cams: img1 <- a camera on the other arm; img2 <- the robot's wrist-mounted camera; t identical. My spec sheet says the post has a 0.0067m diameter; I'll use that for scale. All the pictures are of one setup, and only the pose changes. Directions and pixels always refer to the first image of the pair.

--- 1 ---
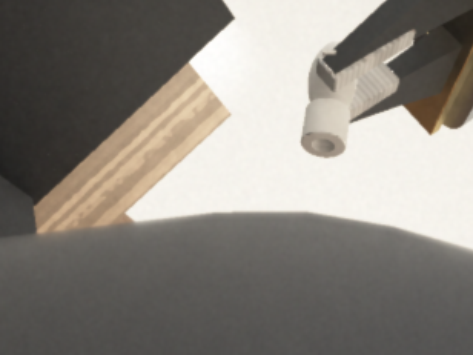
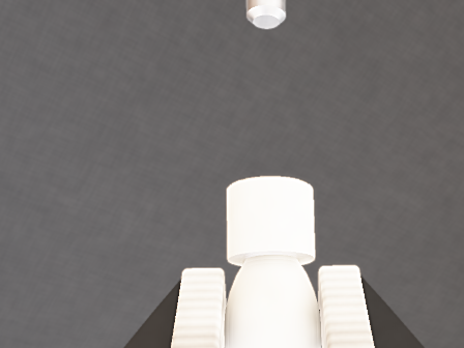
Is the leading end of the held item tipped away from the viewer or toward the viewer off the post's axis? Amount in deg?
0°
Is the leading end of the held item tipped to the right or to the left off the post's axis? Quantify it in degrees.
0°
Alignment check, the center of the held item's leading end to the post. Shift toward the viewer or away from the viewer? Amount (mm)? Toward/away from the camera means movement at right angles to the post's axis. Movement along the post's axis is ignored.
0.0 mm
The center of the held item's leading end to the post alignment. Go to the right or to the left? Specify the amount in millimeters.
0.0 mm
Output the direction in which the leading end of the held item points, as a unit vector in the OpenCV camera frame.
[-0.13, 0.95, -0.30]

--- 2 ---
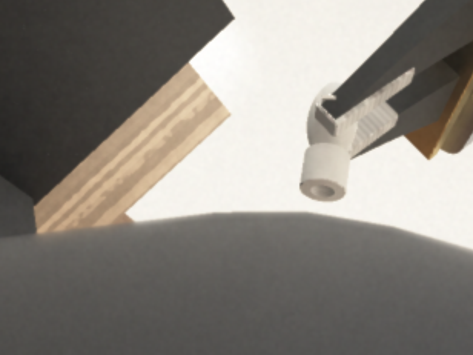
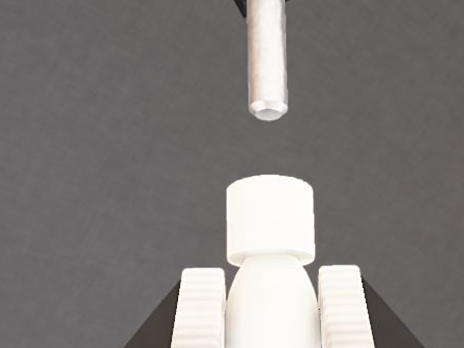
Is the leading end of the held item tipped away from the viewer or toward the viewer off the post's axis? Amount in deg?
0°
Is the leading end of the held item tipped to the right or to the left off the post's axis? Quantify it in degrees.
0°
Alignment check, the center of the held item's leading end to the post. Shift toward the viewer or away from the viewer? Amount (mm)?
toward, 0.1 mm
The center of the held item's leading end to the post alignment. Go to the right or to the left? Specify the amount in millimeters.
left, 1.7 mm
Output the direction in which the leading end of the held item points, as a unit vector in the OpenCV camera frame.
[-0.13, 0.95, -0.30]
